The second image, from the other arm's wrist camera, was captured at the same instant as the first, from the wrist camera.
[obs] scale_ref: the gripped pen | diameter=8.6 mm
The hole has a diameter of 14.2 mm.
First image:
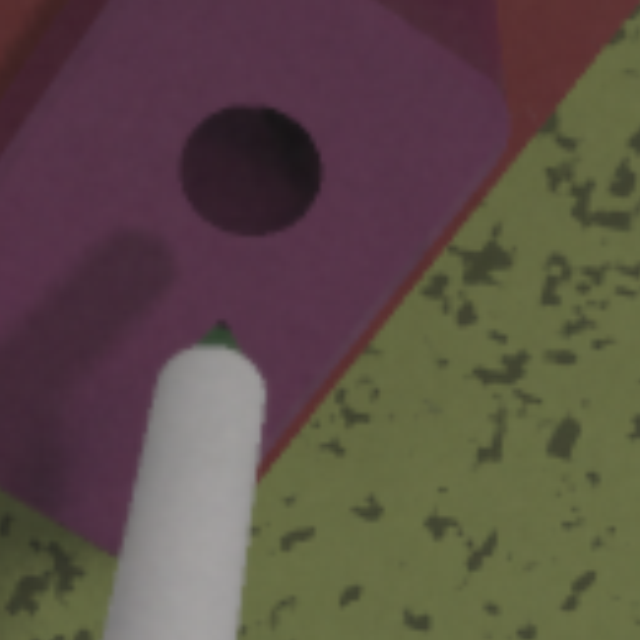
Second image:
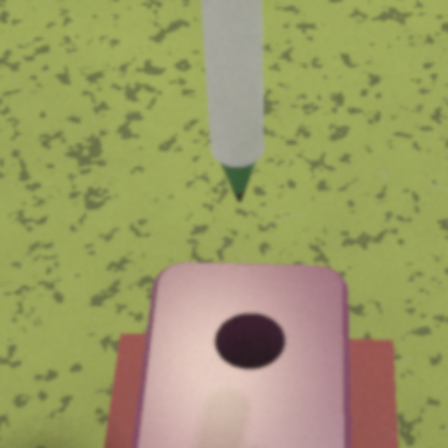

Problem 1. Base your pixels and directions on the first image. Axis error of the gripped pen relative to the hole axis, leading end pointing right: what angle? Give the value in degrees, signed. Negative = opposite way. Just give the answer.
0

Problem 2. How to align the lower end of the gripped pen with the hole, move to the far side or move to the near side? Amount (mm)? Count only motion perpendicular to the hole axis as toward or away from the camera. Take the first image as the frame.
2.0 mm to the far side

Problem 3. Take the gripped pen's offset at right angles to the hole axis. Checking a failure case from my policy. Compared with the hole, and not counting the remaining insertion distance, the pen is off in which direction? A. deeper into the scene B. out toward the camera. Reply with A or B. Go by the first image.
B

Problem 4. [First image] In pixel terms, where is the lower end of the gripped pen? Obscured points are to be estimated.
(222, 324)

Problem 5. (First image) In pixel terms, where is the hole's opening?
(250, 171)

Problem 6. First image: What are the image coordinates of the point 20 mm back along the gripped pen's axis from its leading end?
(202, 442)

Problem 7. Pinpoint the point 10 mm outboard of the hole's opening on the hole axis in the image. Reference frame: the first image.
(244, 211)

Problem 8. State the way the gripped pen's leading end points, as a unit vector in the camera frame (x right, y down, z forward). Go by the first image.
[0.01, -0.42, 0.91]

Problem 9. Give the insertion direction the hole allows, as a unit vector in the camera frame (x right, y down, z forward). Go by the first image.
[0.00, -0.42, 0.91]

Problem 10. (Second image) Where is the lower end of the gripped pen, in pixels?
(239, 200)

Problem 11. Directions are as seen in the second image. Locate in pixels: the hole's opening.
(250, 340)

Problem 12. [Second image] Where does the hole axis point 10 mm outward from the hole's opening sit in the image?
(249, 309)

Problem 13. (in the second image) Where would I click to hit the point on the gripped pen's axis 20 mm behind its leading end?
(236, 112)

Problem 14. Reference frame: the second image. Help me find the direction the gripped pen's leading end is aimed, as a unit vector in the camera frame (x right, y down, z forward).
[-0.01, 0.62, 0.78]

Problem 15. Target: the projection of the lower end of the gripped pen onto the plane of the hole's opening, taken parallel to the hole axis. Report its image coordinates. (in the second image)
(244, 333)

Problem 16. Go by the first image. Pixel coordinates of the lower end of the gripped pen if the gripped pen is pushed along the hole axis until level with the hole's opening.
(249, 152)
